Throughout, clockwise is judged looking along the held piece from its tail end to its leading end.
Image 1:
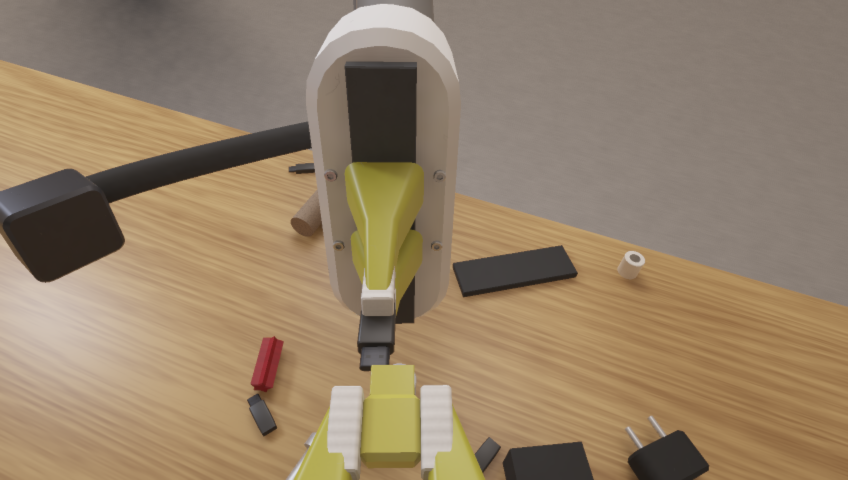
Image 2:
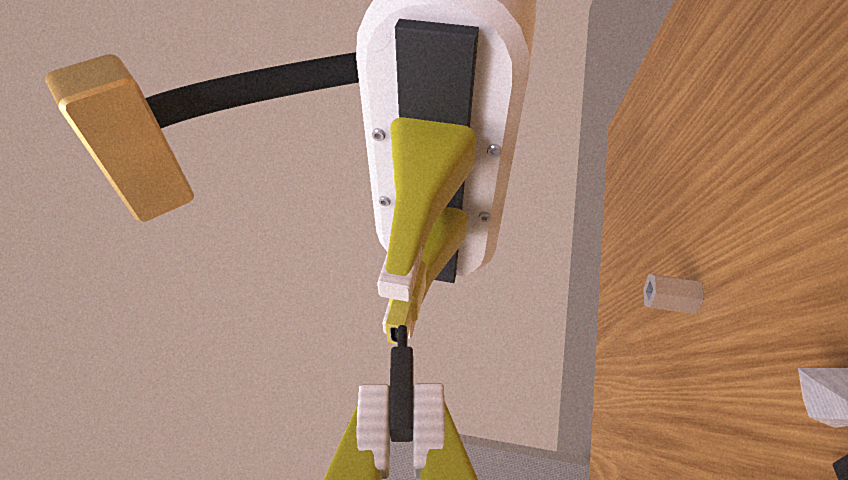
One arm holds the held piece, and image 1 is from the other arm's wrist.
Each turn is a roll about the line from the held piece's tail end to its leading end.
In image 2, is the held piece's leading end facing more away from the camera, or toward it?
away
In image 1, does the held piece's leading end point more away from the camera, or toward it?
toward
